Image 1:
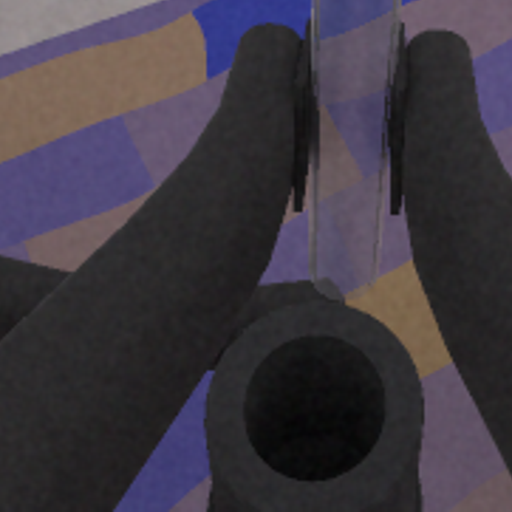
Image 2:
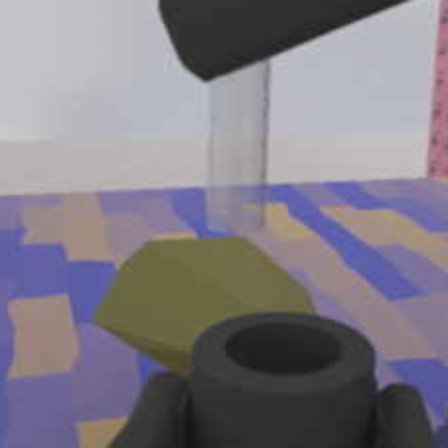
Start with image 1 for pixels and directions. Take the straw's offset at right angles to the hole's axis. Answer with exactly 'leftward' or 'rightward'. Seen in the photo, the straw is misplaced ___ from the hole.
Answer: rightward

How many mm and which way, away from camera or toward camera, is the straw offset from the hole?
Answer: 8.8 mm away from the camera.
